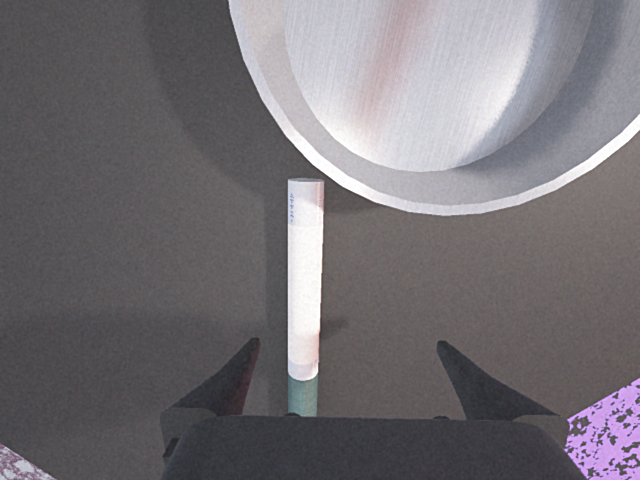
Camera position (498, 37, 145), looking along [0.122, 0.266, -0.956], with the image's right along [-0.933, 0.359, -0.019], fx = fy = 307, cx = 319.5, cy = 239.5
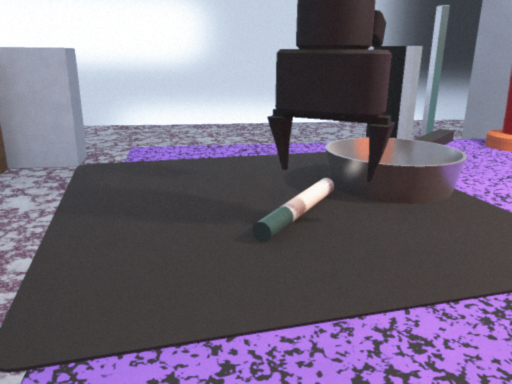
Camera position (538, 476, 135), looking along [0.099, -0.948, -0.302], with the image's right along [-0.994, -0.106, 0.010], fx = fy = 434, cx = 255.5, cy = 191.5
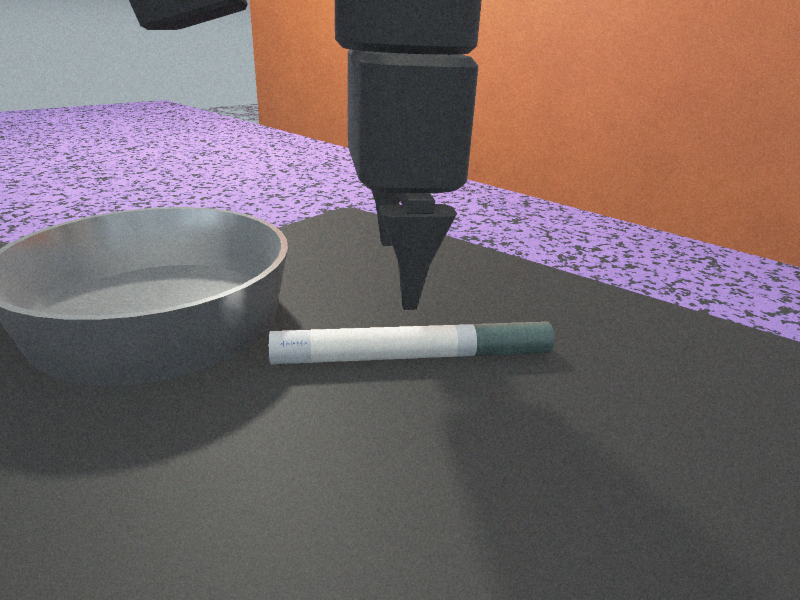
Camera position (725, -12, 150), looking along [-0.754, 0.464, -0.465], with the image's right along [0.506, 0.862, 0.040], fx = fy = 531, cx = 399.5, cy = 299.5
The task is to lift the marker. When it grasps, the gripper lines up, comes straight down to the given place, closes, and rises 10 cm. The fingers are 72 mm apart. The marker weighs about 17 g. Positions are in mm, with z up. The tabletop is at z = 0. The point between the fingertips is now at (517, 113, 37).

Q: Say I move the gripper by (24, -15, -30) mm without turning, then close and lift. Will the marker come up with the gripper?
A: Yes
